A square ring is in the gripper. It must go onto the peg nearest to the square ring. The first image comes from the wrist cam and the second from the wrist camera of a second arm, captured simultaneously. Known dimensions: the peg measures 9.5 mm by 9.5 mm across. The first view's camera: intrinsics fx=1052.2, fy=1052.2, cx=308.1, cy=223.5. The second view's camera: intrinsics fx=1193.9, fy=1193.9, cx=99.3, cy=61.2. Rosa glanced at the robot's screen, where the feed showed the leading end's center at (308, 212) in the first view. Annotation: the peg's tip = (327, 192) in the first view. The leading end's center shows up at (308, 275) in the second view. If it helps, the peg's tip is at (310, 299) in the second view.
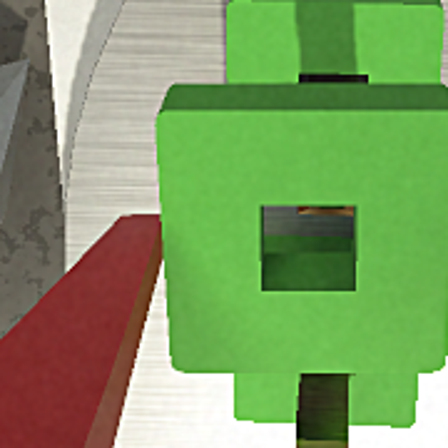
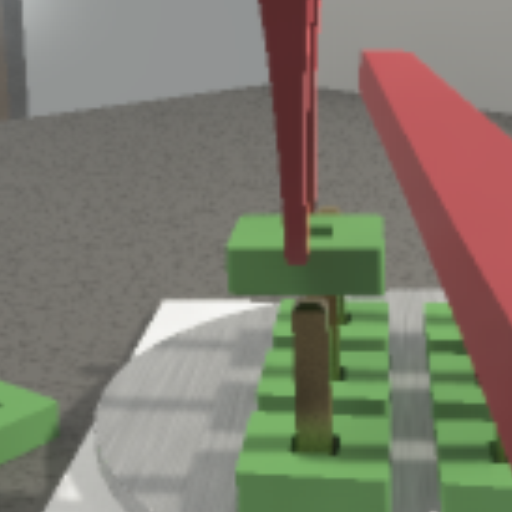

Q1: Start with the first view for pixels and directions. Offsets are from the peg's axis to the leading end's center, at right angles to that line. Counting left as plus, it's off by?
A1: 2.7 mm

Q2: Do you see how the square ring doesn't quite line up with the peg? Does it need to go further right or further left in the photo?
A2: It needs to go further right.

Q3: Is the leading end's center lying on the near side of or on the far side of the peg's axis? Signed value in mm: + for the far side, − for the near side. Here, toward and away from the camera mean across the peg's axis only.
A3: 0.2

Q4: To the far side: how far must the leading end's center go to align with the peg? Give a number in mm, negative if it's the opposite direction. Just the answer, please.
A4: -0.2

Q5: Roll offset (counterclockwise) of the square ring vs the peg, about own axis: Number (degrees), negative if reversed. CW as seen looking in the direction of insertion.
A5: 1

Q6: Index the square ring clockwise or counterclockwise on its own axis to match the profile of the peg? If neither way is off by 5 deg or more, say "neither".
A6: neither

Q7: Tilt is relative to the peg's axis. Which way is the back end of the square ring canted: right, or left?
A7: It's canted right.

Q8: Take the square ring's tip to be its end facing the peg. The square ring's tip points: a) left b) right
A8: a

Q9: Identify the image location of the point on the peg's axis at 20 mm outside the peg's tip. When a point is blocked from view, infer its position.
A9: (324, 249)

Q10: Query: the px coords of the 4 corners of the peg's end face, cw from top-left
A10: (310, 175), (346, 176), (345, 209), (309, 208)

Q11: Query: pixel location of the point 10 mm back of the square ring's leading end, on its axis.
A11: (308, 242)

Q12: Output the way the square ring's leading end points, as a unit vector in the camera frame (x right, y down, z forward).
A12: [0.00, -0.42, 0.91]

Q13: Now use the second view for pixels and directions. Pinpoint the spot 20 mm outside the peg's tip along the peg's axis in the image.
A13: (307, 228)

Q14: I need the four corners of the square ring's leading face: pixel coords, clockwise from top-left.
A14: (242, 256), (383, 258), (385, 297), (226, 294)

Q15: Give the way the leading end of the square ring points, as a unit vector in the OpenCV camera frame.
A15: [0.05, 1.00, 0.08]

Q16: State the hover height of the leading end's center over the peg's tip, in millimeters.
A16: 7.7

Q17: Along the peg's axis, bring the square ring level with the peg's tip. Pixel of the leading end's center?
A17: (309, 303)

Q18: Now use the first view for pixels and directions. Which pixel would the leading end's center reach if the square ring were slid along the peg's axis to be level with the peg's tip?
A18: (310, 192)

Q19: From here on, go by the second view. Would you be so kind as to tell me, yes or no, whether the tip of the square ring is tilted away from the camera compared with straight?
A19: No

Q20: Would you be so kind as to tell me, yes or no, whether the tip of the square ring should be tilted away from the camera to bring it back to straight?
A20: Yes
